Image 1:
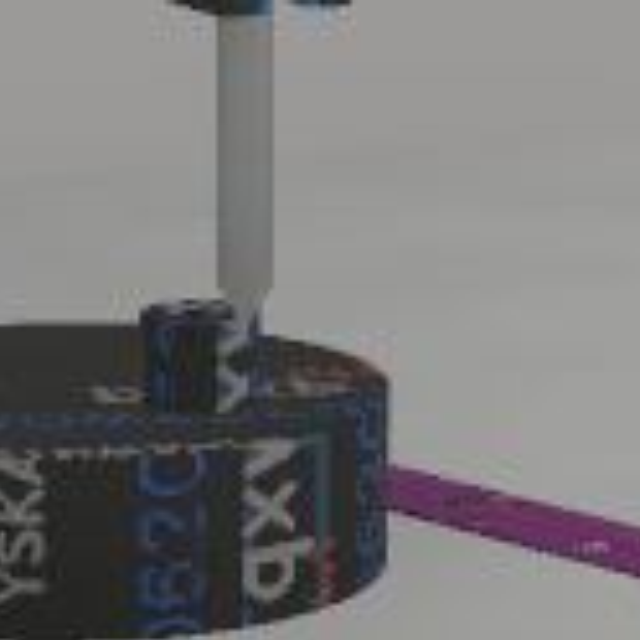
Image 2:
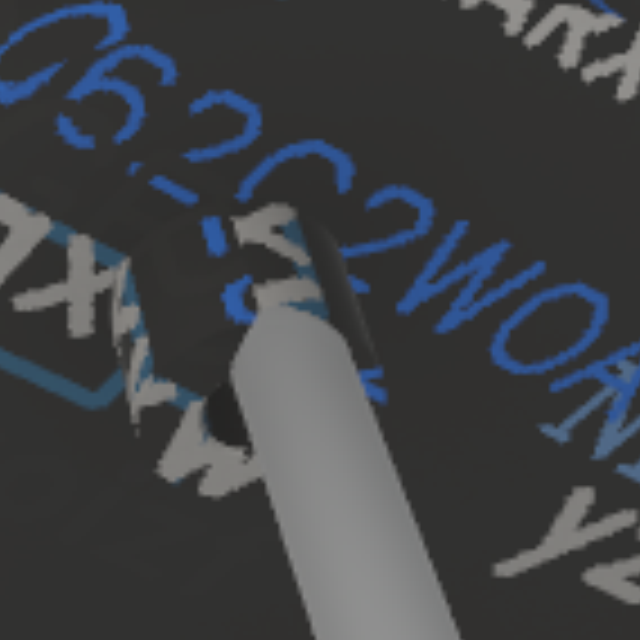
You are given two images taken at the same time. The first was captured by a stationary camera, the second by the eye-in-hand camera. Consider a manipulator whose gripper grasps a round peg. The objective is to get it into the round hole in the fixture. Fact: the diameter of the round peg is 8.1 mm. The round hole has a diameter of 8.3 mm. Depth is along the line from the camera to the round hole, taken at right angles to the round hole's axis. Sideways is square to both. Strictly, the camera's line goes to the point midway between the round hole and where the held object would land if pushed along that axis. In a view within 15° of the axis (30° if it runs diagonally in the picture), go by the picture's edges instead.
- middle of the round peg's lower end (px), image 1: x=245, y=317
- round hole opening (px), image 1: x=200, y=311
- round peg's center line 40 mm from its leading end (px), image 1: x=245, y=38
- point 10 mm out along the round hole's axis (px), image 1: x=200, y=243
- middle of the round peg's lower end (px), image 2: x=273, y=318
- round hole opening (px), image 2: x=260, y=412
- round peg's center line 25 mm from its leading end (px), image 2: x=365, y=577
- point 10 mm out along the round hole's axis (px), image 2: x=288, y=510
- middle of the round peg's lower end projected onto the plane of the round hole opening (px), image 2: x=272, y=316
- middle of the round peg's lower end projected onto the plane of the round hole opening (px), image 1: x=245, y=319
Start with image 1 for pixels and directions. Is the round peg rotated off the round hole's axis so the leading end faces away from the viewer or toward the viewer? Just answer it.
away
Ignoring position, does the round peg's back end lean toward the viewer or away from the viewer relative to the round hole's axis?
toward
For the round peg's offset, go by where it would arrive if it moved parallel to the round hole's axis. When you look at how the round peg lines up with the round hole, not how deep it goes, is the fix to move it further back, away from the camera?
Yes
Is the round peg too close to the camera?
Yes.
